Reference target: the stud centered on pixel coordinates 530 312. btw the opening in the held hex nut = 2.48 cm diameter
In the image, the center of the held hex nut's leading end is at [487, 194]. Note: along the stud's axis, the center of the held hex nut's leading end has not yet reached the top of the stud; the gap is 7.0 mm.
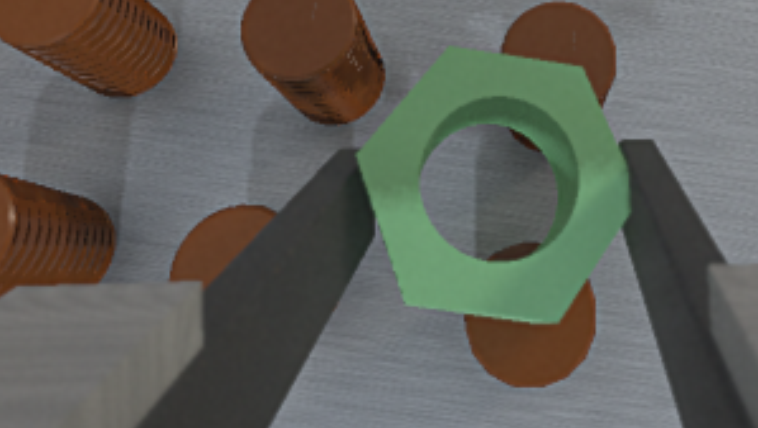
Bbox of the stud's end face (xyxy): [468, 246, 592, 383]
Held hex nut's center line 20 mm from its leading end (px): [499, 176]
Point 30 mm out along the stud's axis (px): [535, 312]
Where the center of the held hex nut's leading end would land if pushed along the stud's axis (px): [488, 199]
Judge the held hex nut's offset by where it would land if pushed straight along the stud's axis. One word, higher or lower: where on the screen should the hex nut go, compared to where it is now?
lower
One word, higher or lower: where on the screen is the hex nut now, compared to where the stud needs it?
higher
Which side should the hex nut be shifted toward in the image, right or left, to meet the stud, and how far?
Right, 8 mm
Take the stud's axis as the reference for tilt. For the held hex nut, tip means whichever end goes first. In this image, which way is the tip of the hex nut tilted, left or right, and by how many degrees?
Left, 7 degrees
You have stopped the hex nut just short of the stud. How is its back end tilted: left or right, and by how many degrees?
Right, 7°
